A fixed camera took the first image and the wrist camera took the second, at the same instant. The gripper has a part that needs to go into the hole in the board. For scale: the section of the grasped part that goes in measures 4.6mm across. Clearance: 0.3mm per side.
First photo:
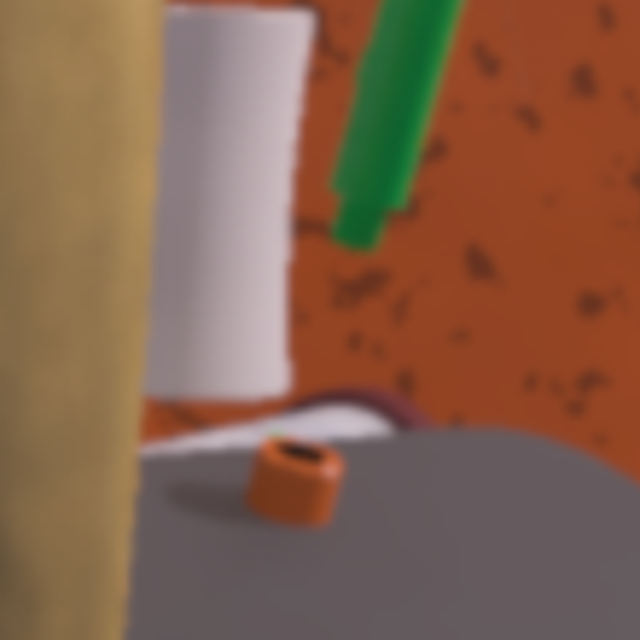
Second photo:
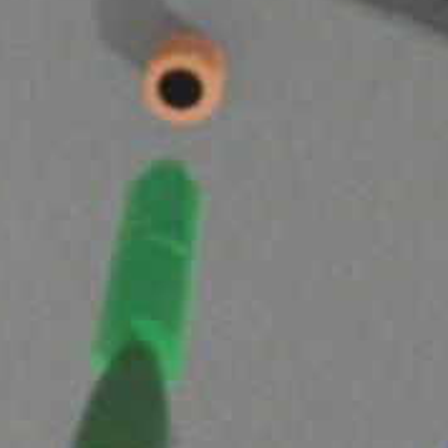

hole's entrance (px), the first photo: (301, 452)
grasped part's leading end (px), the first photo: (352, 244)
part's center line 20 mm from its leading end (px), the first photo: (411, 35)
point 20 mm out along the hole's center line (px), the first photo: (351, 252)
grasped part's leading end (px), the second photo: (168, 176)
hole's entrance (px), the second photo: (180, 89)
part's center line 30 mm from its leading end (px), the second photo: (134, 371)
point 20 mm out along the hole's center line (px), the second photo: (154, 180)
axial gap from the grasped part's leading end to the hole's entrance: 20 mm
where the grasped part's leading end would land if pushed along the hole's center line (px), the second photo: (192, 84)
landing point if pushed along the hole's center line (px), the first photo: (301, 447)
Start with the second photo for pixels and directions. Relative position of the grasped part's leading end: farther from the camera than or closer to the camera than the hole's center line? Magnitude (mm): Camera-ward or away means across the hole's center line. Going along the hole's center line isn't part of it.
closer, 1 mm
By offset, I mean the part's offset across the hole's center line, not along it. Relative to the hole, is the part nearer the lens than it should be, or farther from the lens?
Nearer
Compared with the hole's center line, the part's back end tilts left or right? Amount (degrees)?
right, 3°
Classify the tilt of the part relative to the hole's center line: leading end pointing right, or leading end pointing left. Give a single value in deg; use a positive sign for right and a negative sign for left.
-3
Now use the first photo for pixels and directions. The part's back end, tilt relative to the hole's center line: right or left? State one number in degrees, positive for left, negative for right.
-1
